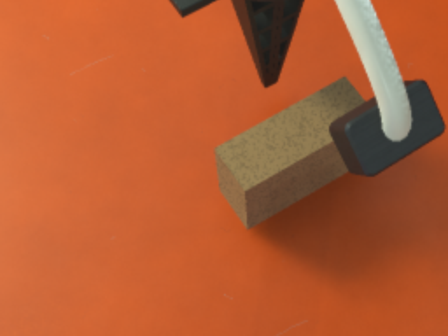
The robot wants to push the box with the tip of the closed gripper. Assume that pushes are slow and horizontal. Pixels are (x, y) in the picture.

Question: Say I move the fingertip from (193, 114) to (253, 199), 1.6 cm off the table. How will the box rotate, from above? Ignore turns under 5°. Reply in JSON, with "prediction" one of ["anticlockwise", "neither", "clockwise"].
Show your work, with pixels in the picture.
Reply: In the picture, it goes mostly down.
The center of mass is at (295, 154). Projected to the push's height, it's at (295, 161).
The push's line passes left of the center of mass.
Pushing down, left of the center of mass, turns it counterclockwise.
Answer: {"prediction": "anticlockwise"}
